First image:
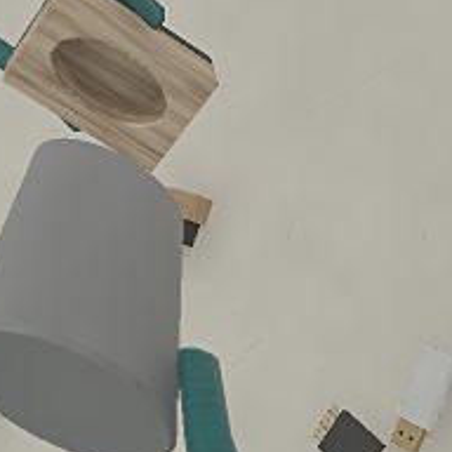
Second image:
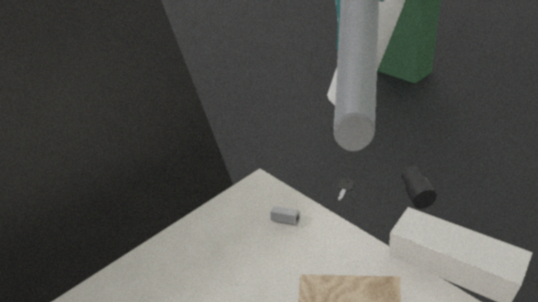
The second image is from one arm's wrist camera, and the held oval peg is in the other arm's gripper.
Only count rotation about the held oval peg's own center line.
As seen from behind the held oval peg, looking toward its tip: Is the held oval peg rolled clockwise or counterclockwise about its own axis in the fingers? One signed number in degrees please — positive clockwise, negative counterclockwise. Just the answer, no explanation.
27.8
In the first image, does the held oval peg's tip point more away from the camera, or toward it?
away
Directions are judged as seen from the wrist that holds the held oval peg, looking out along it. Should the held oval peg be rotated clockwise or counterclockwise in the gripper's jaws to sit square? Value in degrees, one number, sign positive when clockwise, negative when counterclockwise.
-27.8
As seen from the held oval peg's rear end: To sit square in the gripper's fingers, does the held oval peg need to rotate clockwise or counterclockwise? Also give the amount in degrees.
counterclockwise, 27.8°
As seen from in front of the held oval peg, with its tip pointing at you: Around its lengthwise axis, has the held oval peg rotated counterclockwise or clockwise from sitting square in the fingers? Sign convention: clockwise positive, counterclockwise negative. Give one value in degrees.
-27.8
